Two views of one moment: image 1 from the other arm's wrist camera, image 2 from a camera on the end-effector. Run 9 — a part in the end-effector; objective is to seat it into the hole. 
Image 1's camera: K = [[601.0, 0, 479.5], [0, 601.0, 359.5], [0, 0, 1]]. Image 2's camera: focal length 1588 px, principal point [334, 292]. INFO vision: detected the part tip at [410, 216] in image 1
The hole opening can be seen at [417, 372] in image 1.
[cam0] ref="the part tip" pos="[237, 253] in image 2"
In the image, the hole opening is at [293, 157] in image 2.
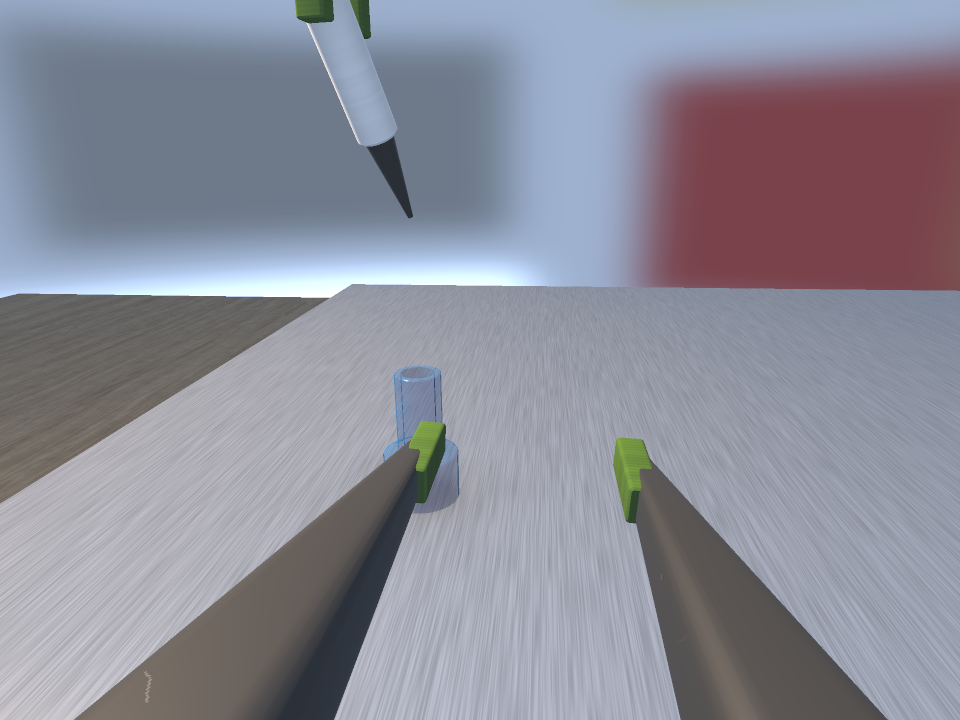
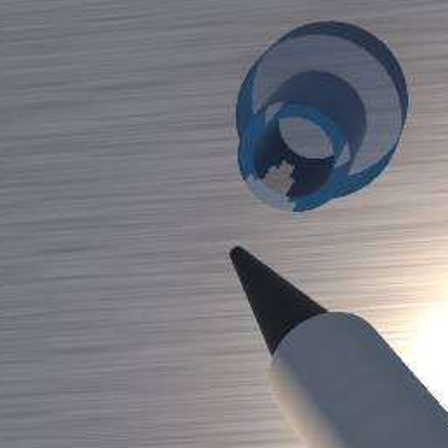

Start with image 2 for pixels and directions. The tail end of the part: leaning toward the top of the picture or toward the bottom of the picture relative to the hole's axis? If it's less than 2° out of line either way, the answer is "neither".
Down

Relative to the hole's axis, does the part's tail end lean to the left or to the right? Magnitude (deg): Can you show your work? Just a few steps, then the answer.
Tip at [237, 253]
30 mm back along its center line: [324, 365]
If it were straight, that would be at [190, 328]
The difference has a component of 128.5 px to the right
At about 9.22 px/mm, that's 128.5 / 9.22 = 13.9 mm
Its tail end leans asin(13.9 / 30) = 28° that way, so its tip points to the left
Final answer: 28° right

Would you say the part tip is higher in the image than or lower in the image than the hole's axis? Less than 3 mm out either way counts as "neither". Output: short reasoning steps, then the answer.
Tip at [237, 253], hole at [293, 157]
Gap along the axis ≈ 58.4 mm
Pushed straight in, it lands at [297, 156]
Its miss has a component of 1.4 px toward the top of the picture
Scale that way ≈ 6.17 px/mm
Offset = 1.4 / 6.17 = 0.2 mm
Final answer: neither
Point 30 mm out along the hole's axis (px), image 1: [414, 295]
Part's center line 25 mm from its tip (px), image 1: [384, 150]
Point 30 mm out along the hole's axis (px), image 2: [265, 201]
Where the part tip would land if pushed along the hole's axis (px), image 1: [417, 373]
